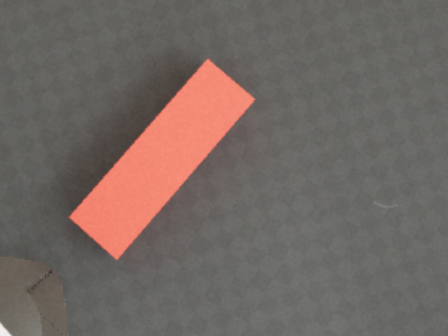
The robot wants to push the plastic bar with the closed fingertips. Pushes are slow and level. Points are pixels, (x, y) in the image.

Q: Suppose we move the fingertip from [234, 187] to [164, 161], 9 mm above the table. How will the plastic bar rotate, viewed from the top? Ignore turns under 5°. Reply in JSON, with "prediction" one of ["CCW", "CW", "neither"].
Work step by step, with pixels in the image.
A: In the image, it goes mostly left.
The center of mass is at [162, 158].
The push's line passes through the center of mass.
Pushing left, through the center of mass, slides it with almost no turn.
Answer: {"prediction": "neither"}
